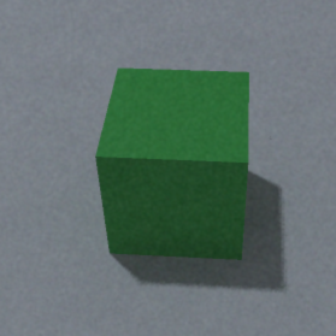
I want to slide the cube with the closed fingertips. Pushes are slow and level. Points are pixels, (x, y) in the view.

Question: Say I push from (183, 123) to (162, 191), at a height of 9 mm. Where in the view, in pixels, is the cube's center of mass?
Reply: (179, 162)

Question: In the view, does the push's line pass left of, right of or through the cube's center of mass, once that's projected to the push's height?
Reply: Left of it

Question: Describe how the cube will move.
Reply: It slides, and turns counterclockwise by about 25° (seen from above).
